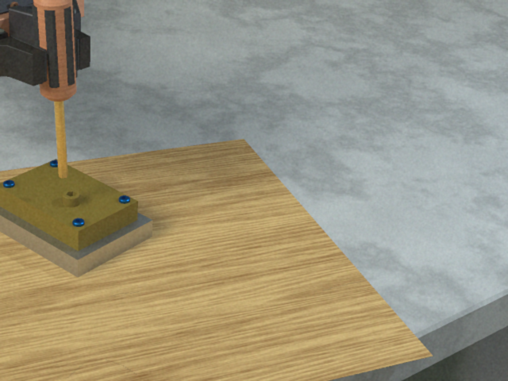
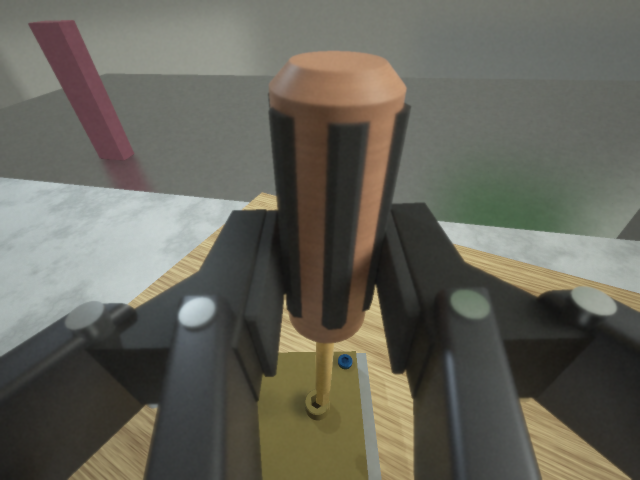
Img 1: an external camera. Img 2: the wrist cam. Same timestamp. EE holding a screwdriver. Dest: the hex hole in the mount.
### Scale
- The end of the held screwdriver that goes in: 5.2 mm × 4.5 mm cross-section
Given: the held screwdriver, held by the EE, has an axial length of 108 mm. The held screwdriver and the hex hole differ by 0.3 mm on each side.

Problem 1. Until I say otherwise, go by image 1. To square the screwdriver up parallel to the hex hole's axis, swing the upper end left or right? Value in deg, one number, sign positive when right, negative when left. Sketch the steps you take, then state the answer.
Leading end at [63, 176]
50 mm back along its center line: [58, 96]
If it were straight, that would be at [61, 95]
The difference has a component of 3.3 px left
At about 1.9 px/mm, that's 3.3 / 1.9 = 1.7 mm
Its upper end leans asin(1.7 / 50) = 2° that way, so its leading end points right
Answer: 2
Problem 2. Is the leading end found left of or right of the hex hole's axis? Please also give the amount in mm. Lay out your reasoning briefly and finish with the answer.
Leading end at [63, 176], hex hole at [71, 193]
Gap along the axis ≈ 10.7 mm
Pushed straight in, it lands at [63, 192]
Its miss has a component of 7.7 px left
Scale that way ≈ 1.8 px/mm
Offset = 7.7 / 1.8 = 4.3 mm
Answer: 4.3 mm left
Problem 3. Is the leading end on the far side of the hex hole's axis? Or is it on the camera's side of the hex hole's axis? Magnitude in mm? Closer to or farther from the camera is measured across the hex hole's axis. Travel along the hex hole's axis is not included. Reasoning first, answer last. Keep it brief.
Image 1: leading end at [63, 176], hex hole at [71, 193]
Image 2: leading end at [322, 399], hex hole at [317, 401]
Let g be the gap along the axis, d the offset away from image 1's camera, and s the offset to the right in image 1
s ≈ -4.3 mm
In image 1 it looks 9.8 mm out along the axis: 0.86 g + 0.51 d = 9.8
In image 2 it looks 0.4 mm out along the axis: 0.38 g - 0.62 d + 0.68 s = 0.4
Solving: g = 10.7 mm, d = 1.2 mm
Answer: 1.2 mm to the far side
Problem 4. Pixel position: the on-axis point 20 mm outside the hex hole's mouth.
[70, 162]
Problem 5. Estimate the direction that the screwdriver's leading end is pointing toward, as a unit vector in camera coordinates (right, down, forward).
[-0.05, 0.84, 0.53]
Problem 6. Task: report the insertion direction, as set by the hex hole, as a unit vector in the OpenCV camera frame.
[-0.08, 0.86, 0.50]
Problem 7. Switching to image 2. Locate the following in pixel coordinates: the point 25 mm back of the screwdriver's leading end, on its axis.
[324, 365]
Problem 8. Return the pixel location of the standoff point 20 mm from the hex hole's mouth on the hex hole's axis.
[314, 377]
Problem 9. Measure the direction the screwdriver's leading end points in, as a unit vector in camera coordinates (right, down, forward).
[-0.01, 0.76, 0.65]
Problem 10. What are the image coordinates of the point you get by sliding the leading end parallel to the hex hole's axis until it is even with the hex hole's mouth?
[323, 411]
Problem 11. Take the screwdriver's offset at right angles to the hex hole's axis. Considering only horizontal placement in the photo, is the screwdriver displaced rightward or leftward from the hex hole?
It's displaced rightward.
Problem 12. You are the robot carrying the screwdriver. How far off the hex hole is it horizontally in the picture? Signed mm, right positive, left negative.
+2.0 mm
